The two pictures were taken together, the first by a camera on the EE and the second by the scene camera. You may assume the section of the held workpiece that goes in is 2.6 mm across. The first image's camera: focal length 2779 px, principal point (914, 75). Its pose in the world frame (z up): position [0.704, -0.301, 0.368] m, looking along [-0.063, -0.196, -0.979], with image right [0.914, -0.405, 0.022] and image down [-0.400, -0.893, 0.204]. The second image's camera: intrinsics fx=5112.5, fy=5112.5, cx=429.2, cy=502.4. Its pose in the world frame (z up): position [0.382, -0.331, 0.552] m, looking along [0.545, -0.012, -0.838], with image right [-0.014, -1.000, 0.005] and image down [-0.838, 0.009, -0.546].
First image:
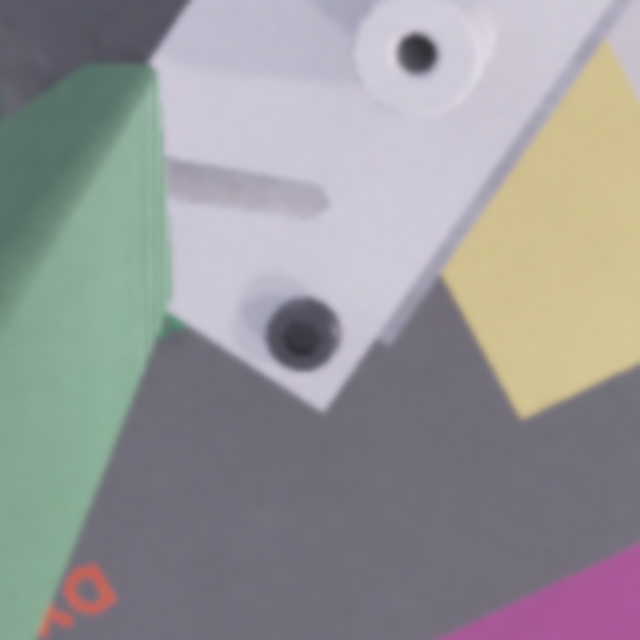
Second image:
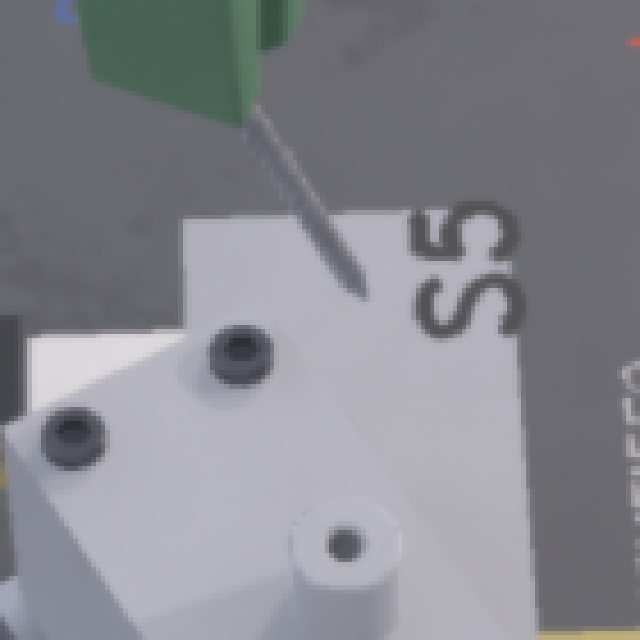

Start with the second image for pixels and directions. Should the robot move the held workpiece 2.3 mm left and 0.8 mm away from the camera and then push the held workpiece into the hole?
Not yet. Swing the held workpiece's back end 20 degrees right, pivoting on its leading end. Then make that move, and guide it straight in.
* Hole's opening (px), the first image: (415, 55)
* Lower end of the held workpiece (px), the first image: (328, 204)
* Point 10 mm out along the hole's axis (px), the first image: (396, 79)
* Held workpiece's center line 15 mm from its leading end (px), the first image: (250, 191)
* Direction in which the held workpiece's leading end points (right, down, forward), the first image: [0.13, 0.10, 0.99]
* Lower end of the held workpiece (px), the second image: (366, 300)
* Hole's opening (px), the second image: (345, 543)
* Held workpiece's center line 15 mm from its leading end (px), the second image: (308, 210)
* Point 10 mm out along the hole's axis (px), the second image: (344, 486)
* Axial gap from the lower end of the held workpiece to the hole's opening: 41.9 mm
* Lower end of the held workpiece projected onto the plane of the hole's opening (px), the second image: (368, 550)
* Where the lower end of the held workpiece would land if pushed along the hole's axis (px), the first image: (418, 82)
